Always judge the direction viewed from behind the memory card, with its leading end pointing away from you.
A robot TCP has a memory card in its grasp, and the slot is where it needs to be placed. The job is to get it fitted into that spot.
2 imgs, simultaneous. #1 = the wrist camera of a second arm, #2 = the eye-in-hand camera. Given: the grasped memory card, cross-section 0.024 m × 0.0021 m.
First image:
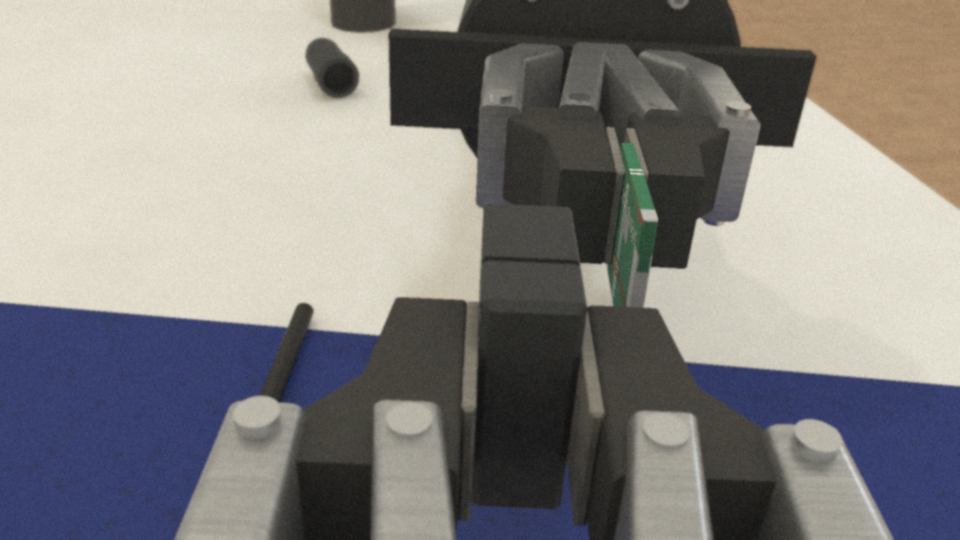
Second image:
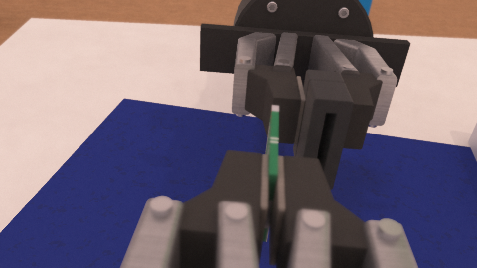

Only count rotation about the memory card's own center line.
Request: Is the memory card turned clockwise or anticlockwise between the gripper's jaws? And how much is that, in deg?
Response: 0.1° clockwise
